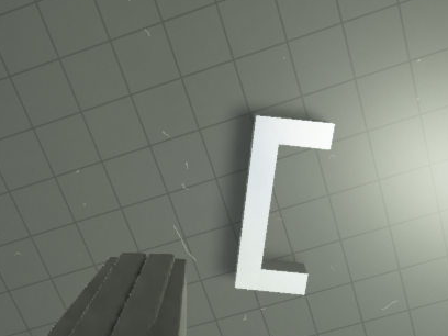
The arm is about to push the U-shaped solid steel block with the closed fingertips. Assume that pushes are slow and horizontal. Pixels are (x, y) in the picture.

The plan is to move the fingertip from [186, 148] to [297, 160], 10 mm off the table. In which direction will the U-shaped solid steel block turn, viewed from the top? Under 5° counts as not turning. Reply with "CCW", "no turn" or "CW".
CW
